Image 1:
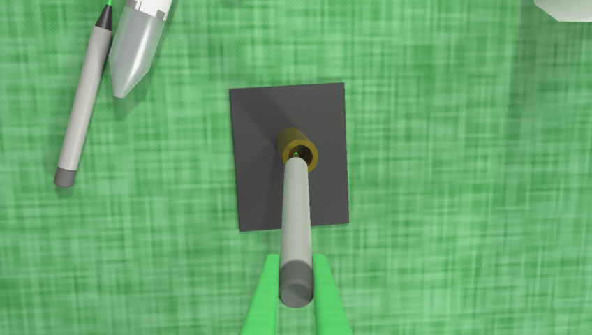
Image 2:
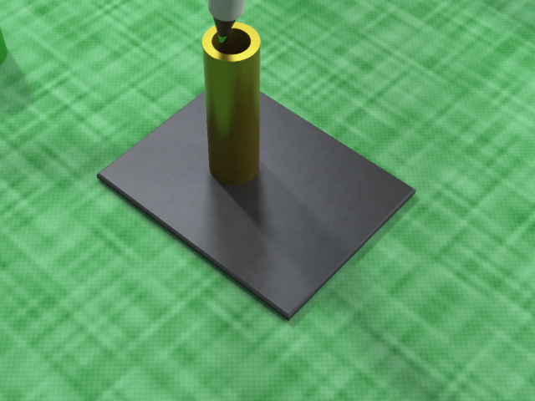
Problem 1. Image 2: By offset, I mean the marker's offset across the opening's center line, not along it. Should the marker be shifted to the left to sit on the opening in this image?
No
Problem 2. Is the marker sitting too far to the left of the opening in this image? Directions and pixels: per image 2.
Yes
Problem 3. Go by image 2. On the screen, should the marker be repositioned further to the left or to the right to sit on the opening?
It should be repositioned further to the right.
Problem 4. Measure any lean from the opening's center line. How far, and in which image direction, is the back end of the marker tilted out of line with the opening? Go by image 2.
5° to the right
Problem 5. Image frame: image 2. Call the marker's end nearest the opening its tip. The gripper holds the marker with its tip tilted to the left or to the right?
The tip is tilted to the left.
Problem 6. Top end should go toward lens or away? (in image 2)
away
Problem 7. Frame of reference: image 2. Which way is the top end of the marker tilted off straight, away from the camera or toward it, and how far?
Toward the camera, 13 degrees
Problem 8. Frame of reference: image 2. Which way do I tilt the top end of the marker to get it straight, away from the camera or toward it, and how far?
Away from the camera, 13 degrees
